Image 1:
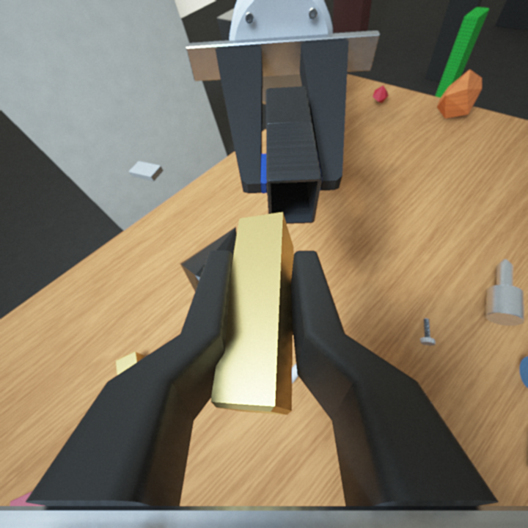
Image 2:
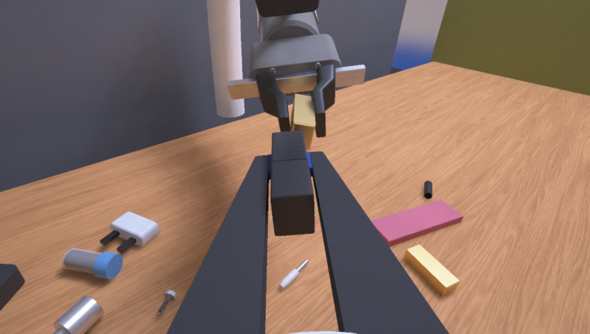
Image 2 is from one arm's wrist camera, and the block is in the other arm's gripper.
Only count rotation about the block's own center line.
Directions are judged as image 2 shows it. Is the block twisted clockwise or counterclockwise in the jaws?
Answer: clockwise
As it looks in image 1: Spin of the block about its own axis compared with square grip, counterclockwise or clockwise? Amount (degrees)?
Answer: counterclockwise, 15.9°
